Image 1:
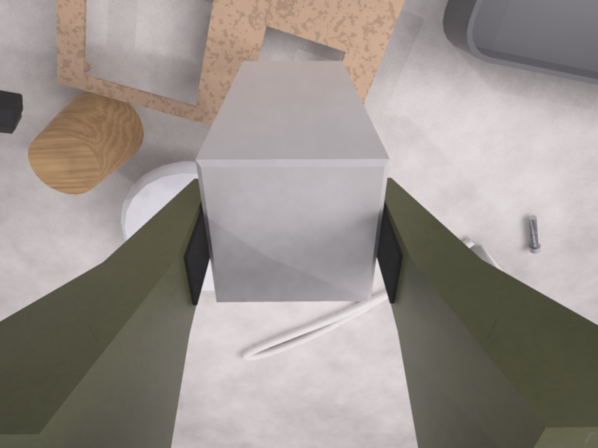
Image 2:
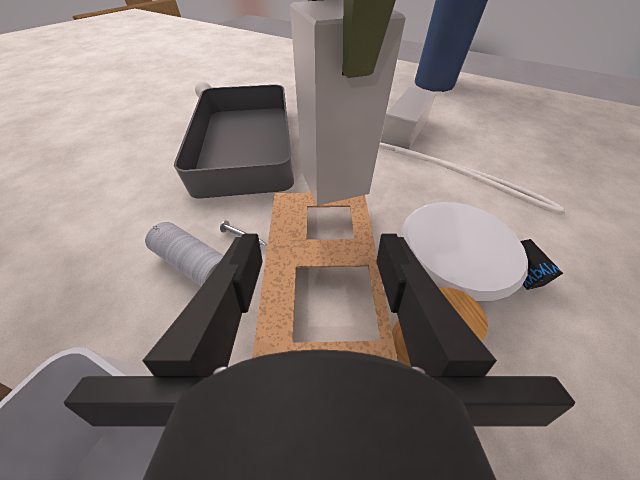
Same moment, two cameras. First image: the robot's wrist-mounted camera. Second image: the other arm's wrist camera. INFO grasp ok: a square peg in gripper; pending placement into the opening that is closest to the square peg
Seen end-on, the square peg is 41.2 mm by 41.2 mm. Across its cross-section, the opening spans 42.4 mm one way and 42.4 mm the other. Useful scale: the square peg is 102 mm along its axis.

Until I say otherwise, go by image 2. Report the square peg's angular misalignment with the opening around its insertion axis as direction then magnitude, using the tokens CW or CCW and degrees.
CCW 17
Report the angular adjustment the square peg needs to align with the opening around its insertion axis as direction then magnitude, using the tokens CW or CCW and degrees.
CW 17
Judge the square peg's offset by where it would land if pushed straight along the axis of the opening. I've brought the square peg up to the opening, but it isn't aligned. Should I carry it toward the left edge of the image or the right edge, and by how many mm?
The left edge, 2 mm
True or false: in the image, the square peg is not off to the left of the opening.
True
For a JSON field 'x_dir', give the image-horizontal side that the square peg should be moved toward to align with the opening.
left
